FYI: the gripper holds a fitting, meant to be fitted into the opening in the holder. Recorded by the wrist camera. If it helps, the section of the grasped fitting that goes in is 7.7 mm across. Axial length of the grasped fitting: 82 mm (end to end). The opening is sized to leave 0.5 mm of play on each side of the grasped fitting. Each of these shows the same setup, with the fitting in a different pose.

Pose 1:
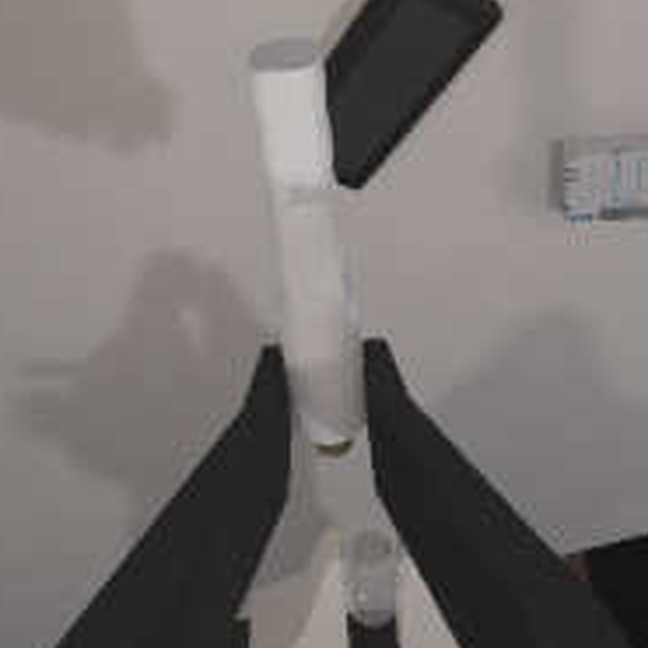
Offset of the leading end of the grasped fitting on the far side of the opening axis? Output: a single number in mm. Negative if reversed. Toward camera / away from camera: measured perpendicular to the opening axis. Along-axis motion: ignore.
1.4
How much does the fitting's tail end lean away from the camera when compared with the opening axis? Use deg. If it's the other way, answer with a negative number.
6.3
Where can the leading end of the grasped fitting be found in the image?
x=334, y=442

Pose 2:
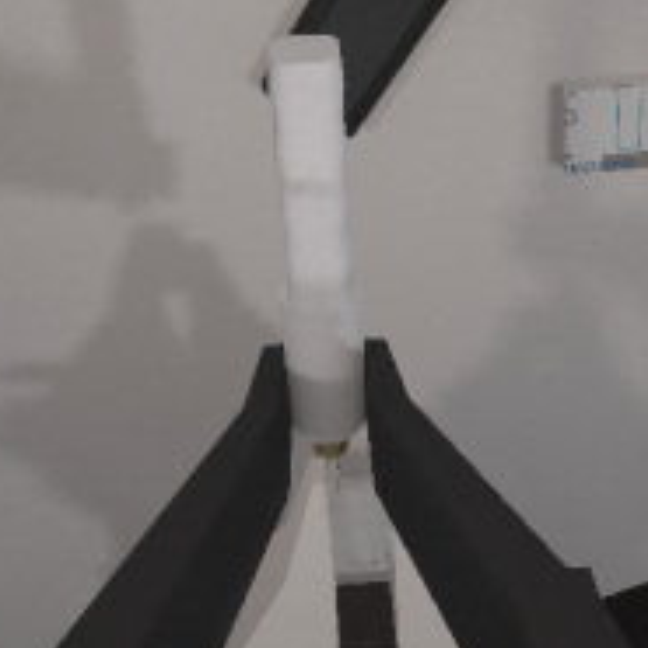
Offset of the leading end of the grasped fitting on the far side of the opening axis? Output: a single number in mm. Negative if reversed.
0.4
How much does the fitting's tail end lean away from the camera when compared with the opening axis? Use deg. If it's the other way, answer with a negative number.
0.0
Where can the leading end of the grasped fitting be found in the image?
x=330, y=443

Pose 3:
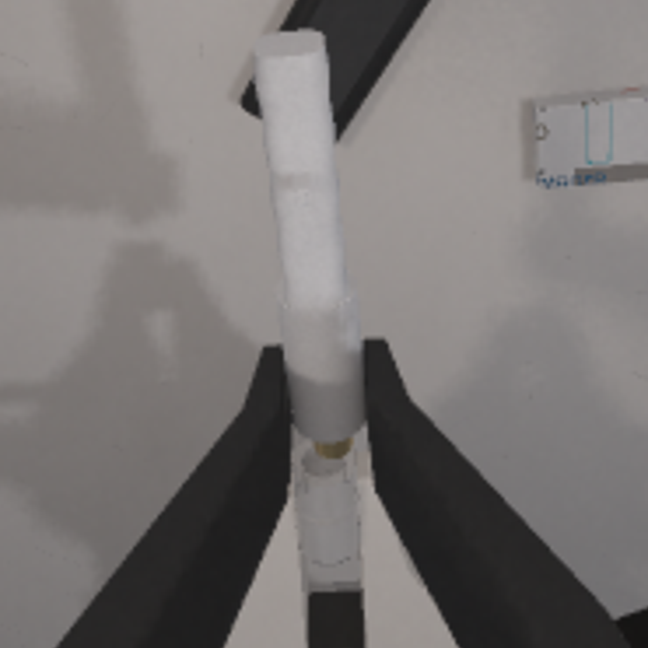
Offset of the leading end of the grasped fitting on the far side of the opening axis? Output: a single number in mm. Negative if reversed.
-2.7
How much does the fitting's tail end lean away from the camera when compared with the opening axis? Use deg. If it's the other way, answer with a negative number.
-0.9
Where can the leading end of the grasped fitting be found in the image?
x=333, y=444

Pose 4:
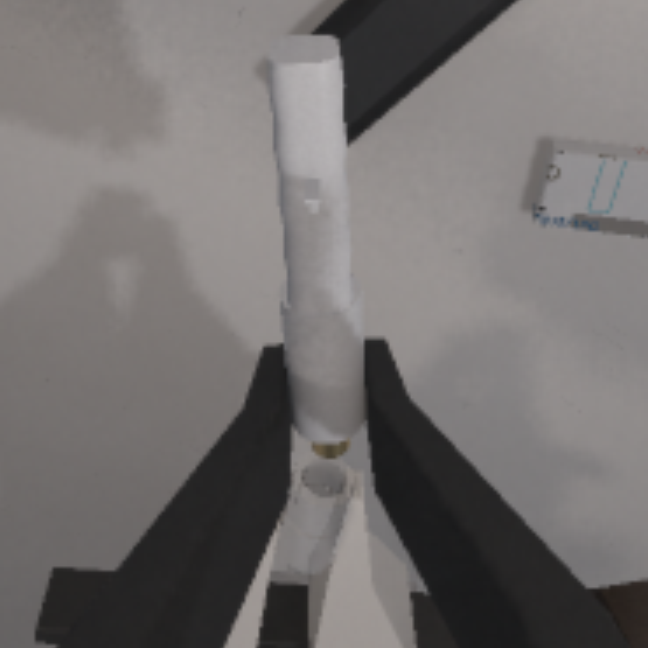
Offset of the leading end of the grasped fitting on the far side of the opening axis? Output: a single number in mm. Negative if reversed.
-1.5
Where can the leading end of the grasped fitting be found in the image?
x=330, y=443

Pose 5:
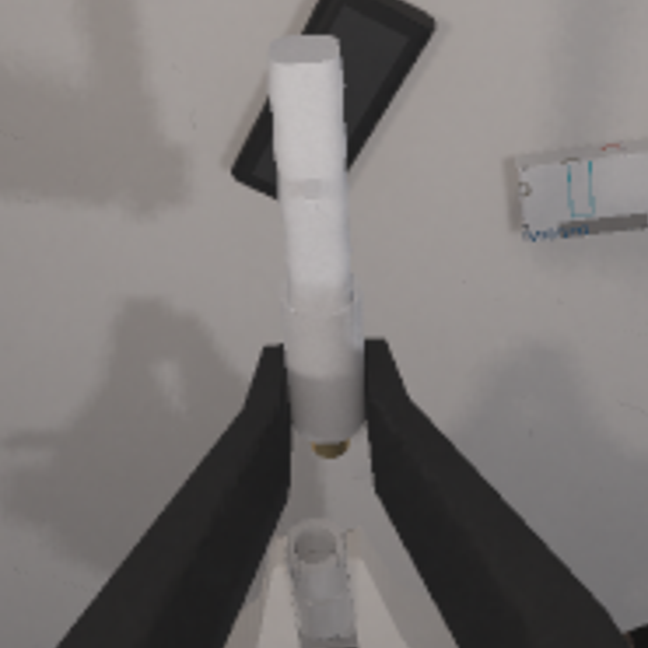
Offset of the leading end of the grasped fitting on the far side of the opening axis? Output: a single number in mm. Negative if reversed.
-1.4
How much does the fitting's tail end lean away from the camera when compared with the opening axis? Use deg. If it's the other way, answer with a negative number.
-2.0
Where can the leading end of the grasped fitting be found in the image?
x=330, y=443

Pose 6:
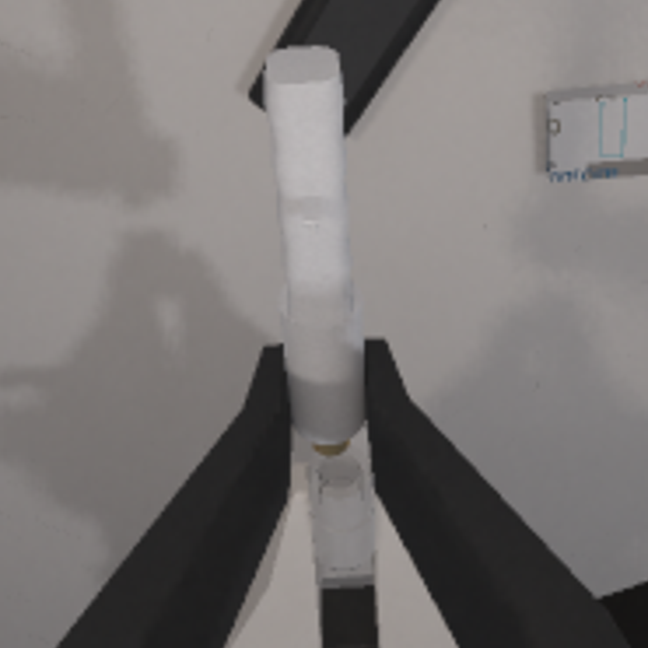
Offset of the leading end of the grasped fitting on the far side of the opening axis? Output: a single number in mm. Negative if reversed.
0.0
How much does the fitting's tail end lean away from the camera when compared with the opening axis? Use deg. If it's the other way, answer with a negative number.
-4.2
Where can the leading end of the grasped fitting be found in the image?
x=330, y=440

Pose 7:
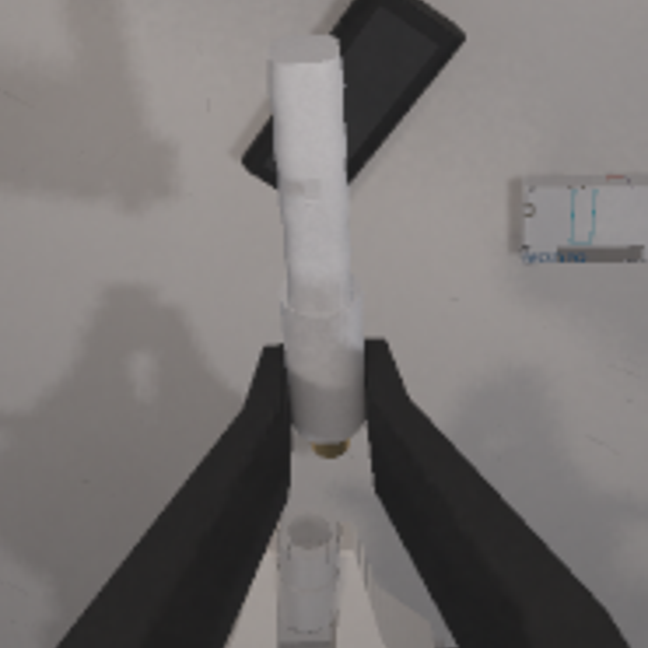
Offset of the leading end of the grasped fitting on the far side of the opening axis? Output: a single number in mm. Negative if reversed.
-1.3
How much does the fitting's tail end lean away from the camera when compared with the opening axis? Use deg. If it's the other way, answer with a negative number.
-4.4
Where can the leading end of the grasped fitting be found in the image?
x=330, y=443

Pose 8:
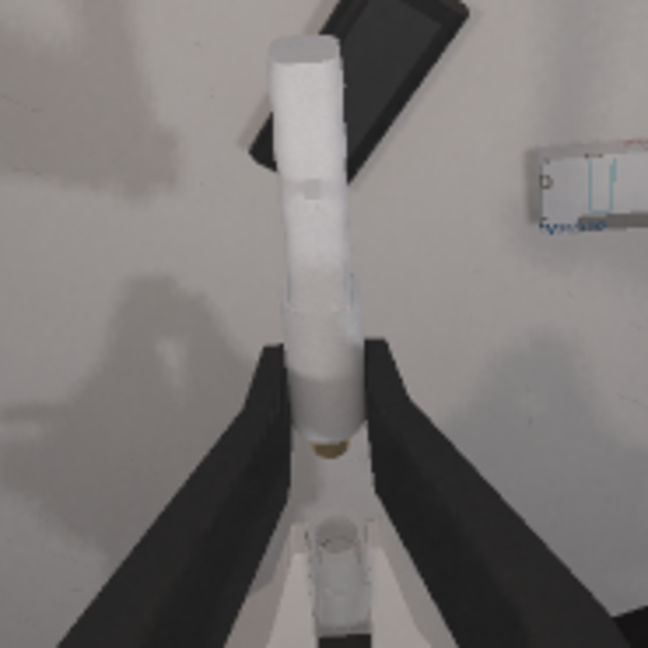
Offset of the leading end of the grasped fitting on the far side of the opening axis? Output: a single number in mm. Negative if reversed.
0.0
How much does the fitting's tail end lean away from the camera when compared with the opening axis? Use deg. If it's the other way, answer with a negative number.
0.0
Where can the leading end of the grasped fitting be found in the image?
x=330, y=443
